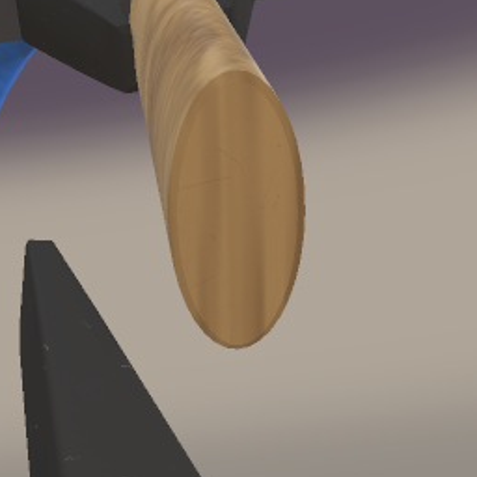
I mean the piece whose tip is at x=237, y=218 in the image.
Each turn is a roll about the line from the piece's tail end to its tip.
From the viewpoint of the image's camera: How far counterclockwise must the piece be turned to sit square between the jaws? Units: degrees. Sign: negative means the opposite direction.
4.7

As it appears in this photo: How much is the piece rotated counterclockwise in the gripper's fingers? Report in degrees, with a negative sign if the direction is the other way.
-4.7

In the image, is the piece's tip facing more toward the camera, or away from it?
toward

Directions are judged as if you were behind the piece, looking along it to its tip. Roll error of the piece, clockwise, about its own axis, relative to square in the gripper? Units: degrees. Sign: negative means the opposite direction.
-4.7
